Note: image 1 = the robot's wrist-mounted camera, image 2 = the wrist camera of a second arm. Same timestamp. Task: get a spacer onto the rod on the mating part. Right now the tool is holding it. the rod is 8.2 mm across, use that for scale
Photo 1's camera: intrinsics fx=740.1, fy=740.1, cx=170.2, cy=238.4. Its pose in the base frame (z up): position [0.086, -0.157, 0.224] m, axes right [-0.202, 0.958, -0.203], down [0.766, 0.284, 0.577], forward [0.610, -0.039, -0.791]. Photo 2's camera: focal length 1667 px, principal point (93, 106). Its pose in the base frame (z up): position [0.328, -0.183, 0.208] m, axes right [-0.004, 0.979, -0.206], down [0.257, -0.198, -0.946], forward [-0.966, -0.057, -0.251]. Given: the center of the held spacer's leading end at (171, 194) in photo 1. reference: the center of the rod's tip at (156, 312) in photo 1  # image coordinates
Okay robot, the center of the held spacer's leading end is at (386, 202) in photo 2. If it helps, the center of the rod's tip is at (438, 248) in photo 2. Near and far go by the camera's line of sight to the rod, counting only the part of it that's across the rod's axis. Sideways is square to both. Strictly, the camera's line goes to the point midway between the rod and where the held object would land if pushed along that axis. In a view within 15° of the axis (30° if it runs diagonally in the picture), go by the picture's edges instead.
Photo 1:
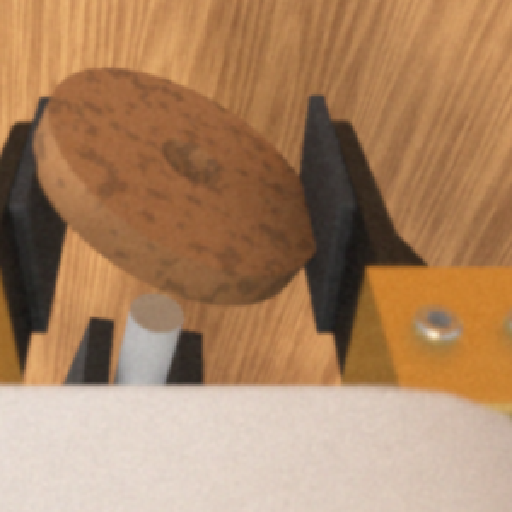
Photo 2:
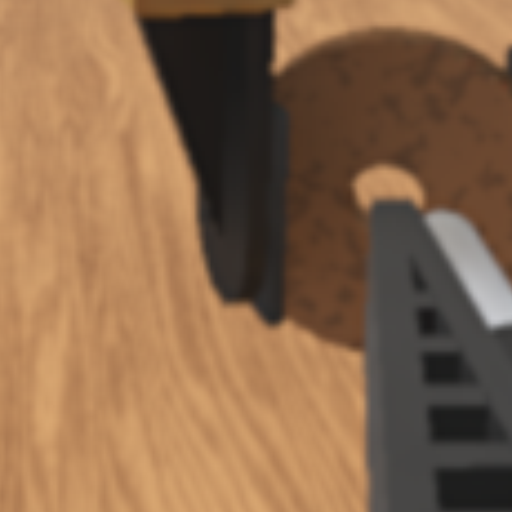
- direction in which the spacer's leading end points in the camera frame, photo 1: [-0.45, 0.69, 0.57]
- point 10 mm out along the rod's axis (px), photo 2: (420, 215)
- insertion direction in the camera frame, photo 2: [0.01, 0.28, -0.96]

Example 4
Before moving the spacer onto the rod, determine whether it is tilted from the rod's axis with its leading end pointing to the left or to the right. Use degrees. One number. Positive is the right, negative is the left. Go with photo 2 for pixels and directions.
-13.7

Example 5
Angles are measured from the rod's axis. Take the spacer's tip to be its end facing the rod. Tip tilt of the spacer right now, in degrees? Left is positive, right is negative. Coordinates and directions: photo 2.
+13.7°

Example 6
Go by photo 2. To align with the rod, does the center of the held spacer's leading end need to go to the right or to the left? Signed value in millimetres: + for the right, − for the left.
2.6

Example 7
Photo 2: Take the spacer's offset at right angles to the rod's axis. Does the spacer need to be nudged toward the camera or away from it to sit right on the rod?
Toward it
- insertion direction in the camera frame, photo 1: [-0.19, 0.75, 0.63]
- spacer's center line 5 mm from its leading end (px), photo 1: (188, 166)
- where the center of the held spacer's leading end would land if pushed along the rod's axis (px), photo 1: (145, 301)
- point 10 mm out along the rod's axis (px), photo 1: (169, 263)

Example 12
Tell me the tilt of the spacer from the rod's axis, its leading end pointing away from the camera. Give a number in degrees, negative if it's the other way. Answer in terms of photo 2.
-8.3

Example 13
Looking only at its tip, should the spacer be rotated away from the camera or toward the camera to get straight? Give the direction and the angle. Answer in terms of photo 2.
Away from the camera, 8.3°
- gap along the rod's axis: 20.5 mm
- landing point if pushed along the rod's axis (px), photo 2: (420, 267)
